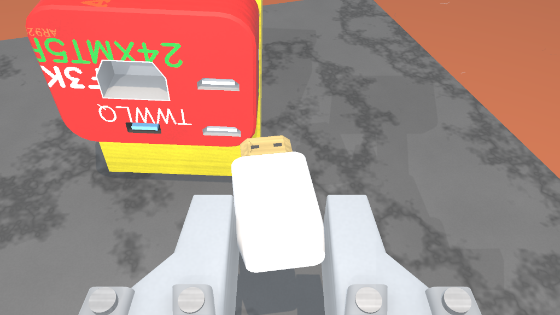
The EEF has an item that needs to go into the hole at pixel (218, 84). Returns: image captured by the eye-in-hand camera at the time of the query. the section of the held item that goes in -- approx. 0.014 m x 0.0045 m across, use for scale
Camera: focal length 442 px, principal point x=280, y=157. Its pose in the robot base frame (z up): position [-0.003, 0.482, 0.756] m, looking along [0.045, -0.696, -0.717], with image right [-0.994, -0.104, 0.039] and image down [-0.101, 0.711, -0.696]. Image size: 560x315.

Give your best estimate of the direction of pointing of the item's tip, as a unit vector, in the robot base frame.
[0.23, -0.97, -0.10]
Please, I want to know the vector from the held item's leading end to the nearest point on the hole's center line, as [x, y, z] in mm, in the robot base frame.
[17.0, 1.5, -4.3]
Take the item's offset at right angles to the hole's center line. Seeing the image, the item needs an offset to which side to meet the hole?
The left
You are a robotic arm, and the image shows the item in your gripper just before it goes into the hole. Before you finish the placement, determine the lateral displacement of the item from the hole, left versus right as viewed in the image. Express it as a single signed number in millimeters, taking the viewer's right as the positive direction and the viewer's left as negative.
+16.4 mm
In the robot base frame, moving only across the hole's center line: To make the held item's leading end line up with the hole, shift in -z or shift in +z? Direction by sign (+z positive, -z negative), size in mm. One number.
-4.3
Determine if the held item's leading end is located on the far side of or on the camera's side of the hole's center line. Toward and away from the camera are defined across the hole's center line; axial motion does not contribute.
Camera's side
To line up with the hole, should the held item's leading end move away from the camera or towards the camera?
Away
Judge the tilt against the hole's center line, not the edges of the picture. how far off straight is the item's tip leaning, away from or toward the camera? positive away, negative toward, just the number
+7°
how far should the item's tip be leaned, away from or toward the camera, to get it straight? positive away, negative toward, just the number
-7°
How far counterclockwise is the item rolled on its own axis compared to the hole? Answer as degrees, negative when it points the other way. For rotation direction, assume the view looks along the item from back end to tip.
2
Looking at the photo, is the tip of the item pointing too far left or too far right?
It's pointing too far left.
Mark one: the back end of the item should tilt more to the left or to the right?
left
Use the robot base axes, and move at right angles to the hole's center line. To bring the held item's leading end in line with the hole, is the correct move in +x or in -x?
+x
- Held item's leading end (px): x=264, y=142
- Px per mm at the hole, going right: 3.0
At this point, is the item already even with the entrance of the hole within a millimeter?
No
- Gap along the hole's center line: 31.9 mm
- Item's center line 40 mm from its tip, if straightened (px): x=257, y=269
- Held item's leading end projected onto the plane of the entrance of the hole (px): x=268, y=75
